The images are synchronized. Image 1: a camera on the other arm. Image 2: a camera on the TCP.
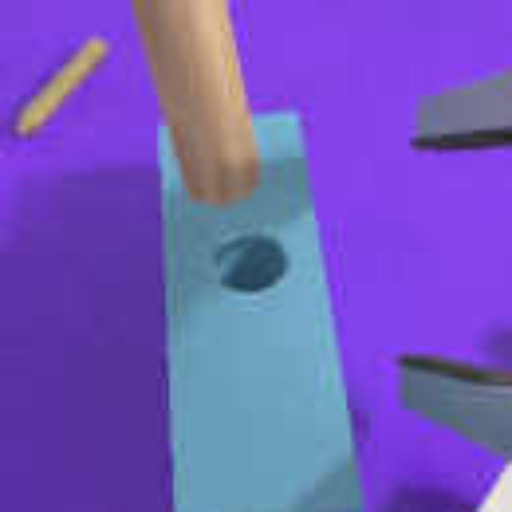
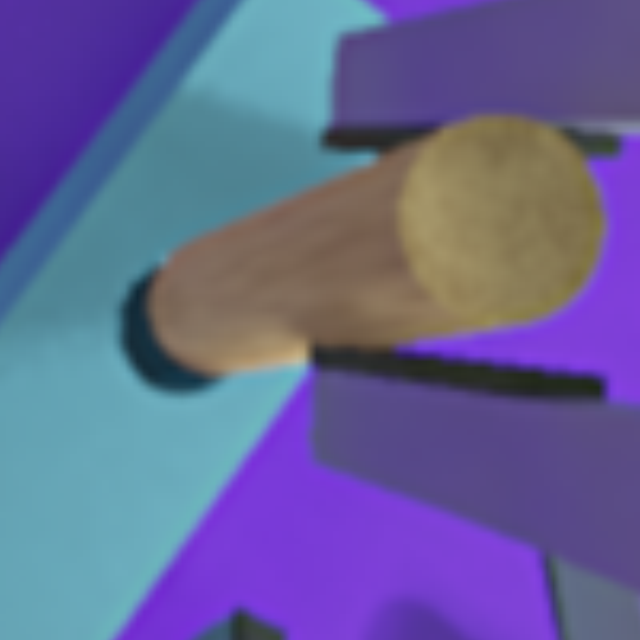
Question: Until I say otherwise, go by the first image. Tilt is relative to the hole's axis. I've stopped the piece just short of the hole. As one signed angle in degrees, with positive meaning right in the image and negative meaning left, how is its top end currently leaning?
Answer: -6°
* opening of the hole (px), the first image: (249,261)
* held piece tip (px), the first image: (222,176)
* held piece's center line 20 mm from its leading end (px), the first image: (198,81)
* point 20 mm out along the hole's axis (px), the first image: (242,180)
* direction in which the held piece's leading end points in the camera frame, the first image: [0.12, 0.67, 0.73]
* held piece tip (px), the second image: (220,304)
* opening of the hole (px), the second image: (182,327)
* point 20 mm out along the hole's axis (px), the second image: (239,330)
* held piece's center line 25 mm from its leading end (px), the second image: (280,286)
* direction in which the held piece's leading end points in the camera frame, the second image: [-0.14, 0.12, 0.98]
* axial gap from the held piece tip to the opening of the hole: 20.9 mm
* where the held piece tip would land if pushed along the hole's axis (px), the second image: (161,303)
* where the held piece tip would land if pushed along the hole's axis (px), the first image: (230,260)
